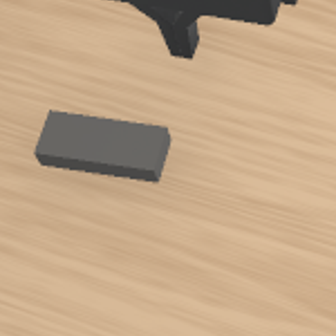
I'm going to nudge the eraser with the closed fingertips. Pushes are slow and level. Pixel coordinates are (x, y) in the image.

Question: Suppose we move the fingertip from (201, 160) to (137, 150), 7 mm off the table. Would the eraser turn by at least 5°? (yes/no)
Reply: no
